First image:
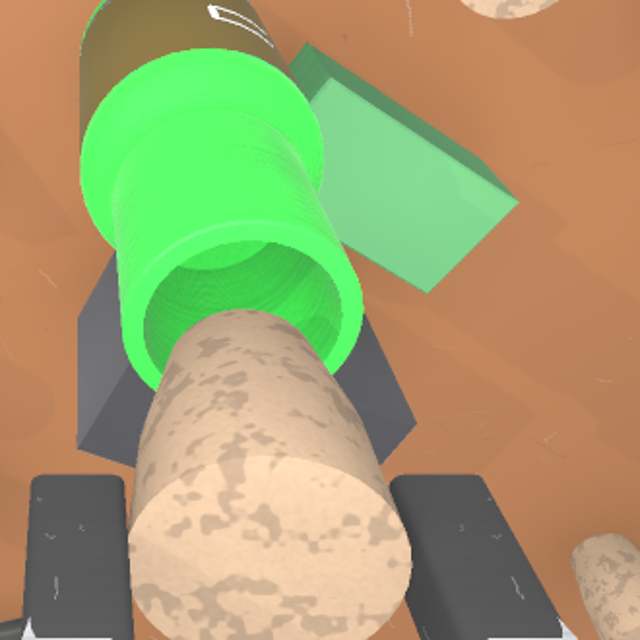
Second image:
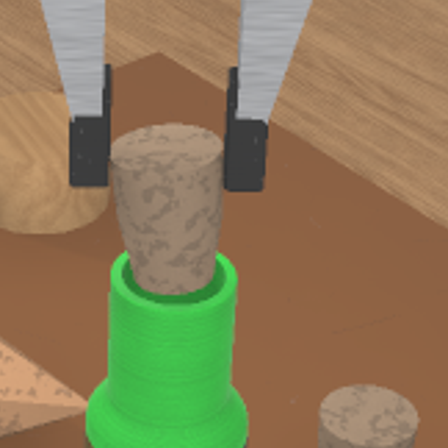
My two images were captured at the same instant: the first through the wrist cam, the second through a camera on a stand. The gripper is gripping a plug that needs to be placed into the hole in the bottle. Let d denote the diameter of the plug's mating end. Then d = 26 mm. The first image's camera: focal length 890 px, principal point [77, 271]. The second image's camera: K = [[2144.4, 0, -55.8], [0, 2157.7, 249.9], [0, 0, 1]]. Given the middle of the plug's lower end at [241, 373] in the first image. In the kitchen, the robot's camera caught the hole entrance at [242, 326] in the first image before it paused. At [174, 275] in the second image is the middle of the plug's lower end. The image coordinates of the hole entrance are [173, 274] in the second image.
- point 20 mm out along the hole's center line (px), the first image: [269, 429]
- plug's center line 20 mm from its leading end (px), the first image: [253, 470]
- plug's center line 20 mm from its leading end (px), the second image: [169, 203]
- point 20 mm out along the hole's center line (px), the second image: [177, 208]
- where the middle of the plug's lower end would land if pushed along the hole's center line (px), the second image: [173, 286]
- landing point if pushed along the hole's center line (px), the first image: [237, 357]
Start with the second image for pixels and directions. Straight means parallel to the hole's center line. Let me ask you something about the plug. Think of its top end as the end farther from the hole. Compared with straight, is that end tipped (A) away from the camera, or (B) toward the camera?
A
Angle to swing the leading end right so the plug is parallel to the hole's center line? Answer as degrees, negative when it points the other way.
-6
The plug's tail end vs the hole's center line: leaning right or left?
left
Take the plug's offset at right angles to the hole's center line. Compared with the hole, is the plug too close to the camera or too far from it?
Too close
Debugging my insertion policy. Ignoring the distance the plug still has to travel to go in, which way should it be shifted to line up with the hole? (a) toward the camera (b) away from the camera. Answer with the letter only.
b
